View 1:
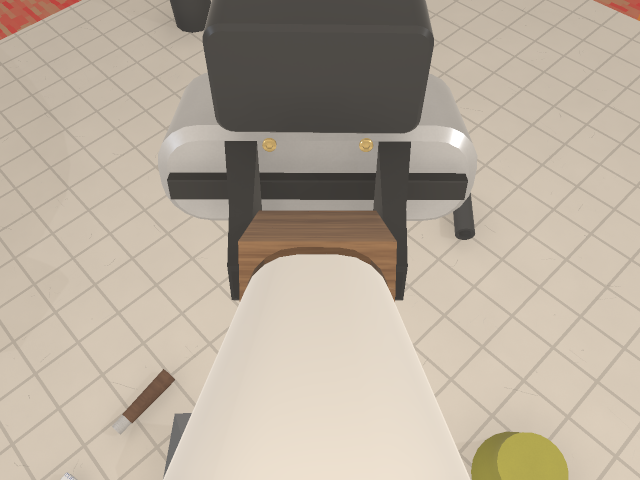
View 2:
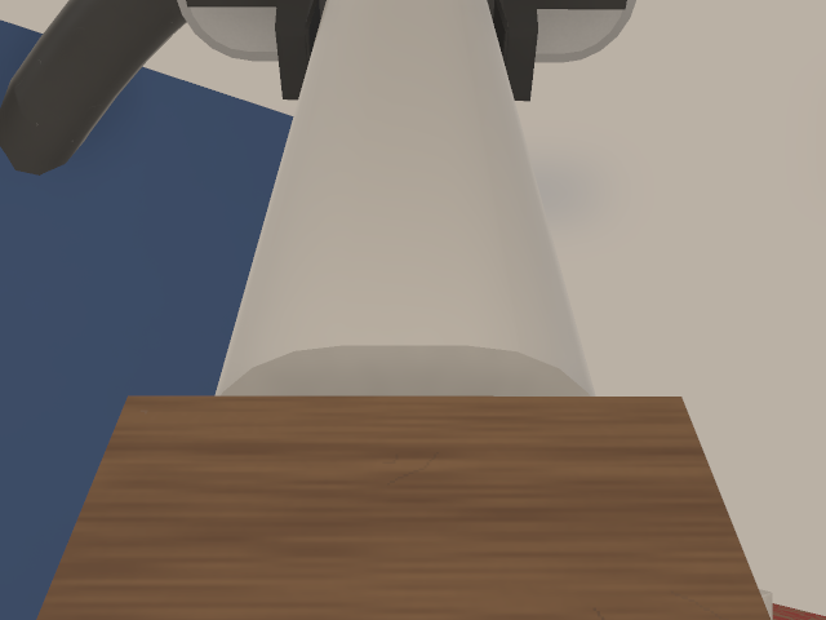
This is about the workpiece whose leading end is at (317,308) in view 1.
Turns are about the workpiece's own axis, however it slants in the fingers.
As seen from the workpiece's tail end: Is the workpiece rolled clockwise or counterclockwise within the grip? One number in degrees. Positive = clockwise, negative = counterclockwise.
0.0
